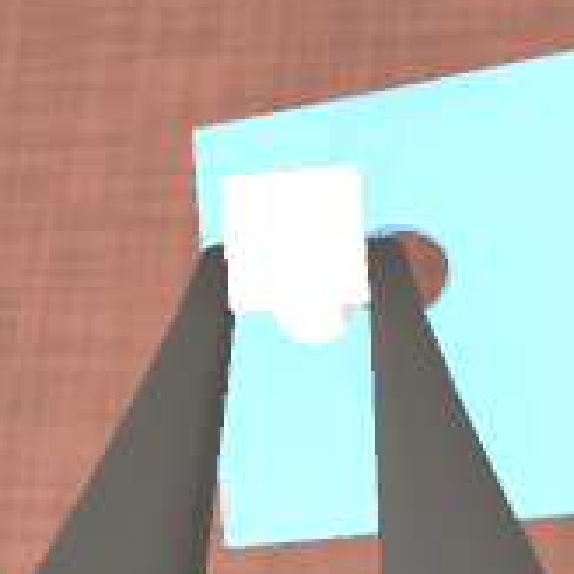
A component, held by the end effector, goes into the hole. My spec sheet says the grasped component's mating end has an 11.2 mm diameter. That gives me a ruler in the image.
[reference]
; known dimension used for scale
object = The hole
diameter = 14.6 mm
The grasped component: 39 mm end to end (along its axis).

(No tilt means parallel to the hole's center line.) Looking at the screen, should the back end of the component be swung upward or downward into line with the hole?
upward
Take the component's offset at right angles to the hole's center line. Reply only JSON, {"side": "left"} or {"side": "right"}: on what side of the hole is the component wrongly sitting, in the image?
{"side": "left"}
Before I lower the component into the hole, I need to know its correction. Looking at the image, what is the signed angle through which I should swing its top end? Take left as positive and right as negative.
9°
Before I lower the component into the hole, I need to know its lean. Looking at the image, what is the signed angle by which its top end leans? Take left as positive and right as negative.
-9°
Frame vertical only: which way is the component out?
Toward the bottom
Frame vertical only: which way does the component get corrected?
Toward the top
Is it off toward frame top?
No
